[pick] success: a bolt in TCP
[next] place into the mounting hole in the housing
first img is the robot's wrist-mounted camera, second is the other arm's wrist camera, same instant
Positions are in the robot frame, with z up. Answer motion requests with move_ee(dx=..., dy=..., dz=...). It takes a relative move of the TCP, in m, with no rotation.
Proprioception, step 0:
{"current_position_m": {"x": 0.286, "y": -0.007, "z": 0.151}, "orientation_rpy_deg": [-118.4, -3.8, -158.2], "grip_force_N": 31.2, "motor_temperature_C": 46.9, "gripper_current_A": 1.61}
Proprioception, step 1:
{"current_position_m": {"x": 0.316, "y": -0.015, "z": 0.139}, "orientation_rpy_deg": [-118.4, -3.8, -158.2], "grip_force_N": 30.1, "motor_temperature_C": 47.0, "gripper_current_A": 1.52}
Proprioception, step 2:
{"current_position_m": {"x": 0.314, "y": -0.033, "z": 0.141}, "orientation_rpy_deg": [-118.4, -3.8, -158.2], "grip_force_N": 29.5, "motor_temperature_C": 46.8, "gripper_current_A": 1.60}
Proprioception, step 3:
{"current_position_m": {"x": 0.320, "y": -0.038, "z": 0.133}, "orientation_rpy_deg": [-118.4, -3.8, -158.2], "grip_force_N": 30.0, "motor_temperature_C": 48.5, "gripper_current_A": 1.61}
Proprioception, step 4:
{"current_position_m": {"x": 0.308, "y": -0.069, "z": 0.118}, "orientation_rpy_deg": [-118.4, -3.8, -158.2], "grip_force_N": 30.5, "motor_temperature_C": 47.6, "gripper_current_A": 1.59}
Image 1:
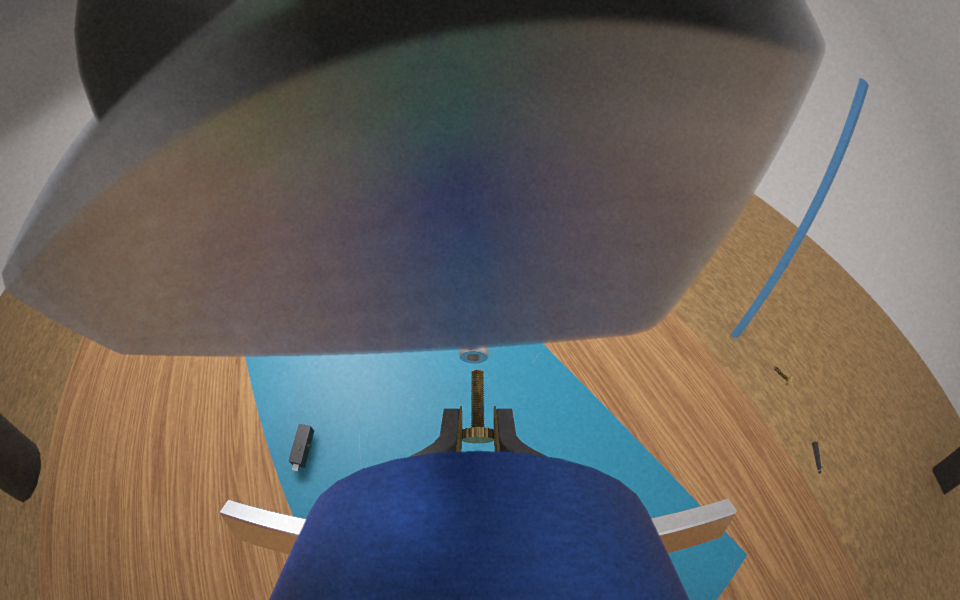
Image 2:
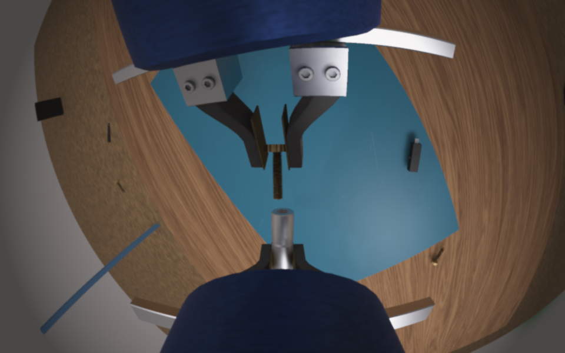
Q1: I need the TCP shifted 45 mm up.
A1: move_ee(dx=0.000, dy=0.000, dz=0.045)

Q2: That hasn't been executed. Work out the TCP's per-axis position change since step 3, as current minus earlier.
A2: {"x": -0.012, "y": -0.031, "z": -0.015}
